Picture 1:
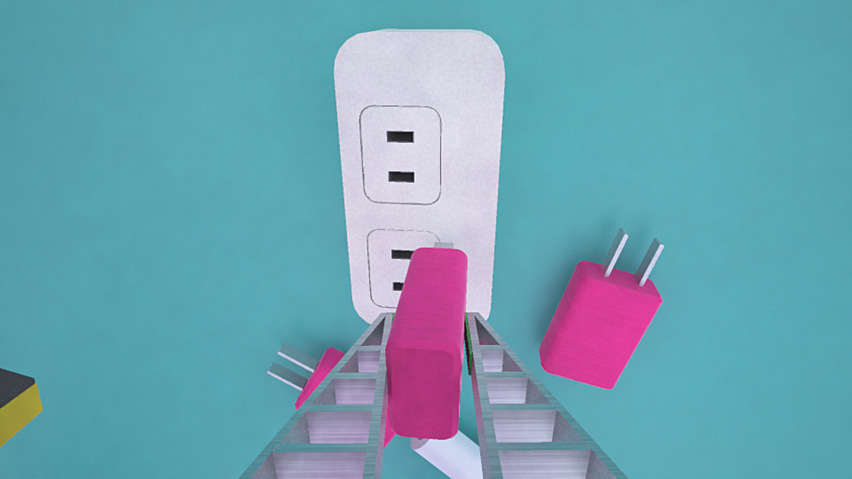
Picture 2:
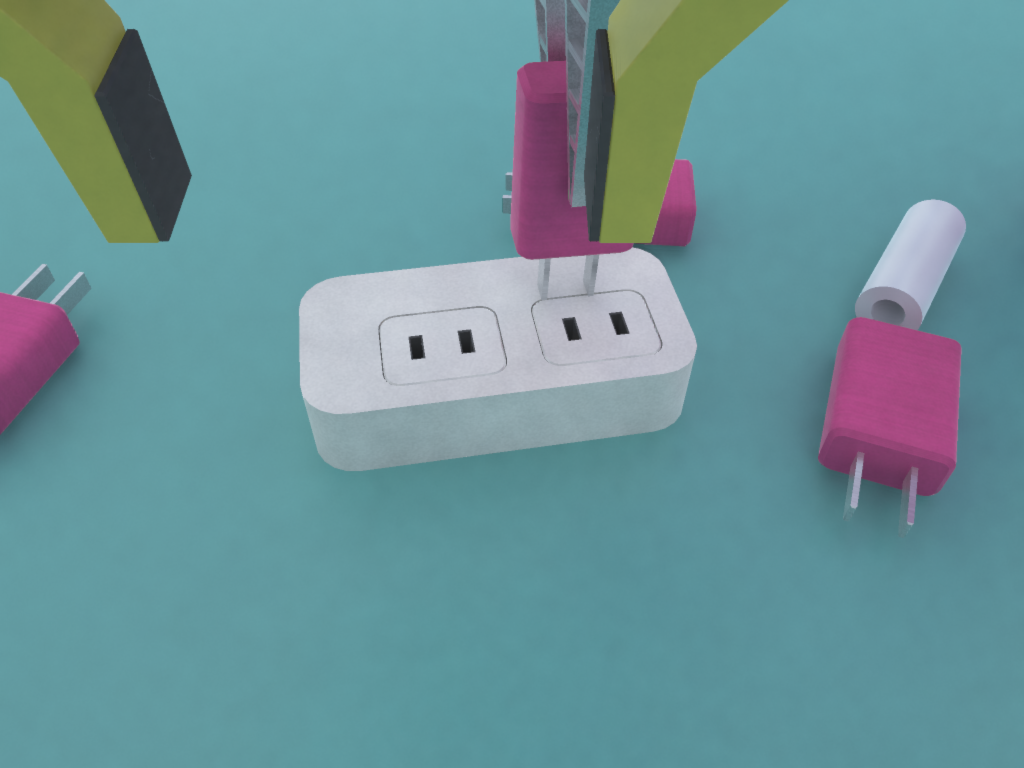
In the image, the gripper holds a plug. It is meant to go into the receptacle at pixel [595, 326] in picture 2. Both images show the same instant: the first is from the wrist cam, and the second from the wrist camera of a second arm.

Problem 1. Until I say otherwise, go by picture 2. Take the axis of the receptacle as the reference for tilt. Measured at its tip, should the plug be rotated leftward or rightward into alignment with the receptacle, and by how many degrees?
Rightward, 2°
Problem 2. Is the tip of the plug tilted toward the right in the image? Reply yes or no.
no
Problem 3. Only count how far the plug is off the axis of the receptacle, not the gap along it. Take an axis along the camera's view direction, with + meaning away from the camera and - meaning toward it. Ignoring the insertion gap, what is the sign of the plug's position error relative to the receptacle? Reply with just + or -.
+
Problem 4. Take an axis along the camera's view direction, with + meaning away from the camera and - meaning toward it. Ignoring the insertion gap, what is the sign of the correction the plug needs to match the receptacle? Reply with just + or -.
-
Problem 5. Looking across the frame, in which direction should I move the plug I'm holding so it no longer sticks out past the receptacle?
To the right.
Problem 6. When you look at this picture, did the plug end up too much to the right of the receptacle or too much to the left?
left
